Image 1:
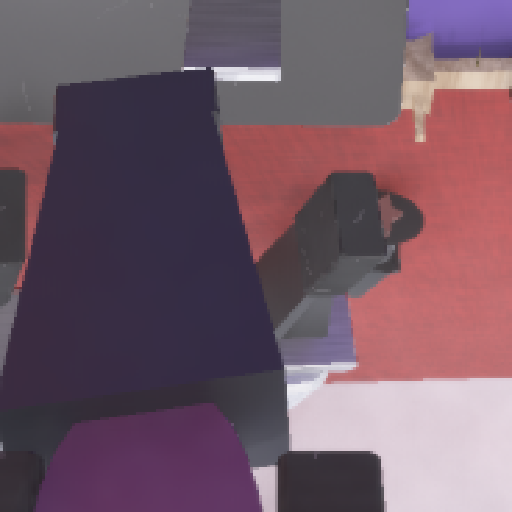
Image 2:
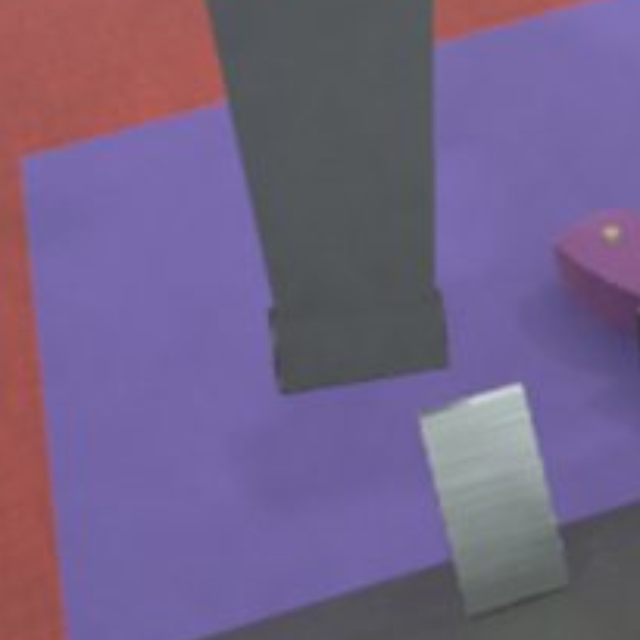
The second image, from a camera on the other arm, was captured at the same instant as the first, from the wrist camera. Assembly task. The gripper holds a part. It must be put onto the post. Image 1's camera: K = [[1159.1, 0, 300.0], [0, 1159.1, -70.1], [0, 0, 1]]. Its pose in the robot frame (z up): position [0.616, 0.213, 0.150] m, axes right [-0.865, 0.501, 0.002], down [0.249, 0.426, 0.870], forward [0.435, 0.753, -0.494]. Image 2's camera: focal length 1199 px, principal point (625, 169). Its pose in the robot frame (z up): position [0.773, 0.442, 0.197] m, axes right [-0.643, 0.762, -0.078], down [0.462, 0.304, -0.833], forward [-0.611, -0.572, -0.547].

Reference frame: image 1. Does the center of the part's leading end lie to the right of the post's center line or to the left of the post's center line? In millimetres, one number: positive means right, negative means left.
-12.6
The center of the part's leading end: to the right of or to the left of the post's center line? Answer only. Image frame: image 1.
left
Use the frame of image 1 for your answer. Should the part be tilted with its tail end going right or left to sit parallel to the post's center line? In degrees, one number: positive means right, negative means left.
-7
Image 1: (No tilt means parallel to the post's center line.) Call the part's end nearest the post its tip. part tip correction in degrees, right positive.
7
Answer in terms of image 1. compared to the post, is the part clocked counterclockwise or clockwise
counterclockwise
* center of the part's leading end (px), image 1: (139, 102)
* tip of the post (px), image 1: (231, 76)
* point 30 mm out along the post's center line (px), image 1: (221, 225)
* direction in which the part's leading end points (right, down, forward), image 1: [-0.14, -0.51, 0.85]
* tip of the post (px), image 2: (469, 397)
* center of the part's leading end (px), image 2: (363, 374)
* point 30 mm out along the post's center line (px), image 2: (415, 180)
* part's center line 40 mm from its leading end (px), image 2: (327, 71)
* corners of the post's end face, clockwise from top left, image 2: (418, 410), (518, 382), (519, 384), (419, 413)
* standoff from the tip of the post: 6.7 mm
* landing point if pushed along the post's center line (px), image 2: (375, 424)
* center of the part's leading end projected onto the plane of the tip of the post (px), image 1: (144, 73)
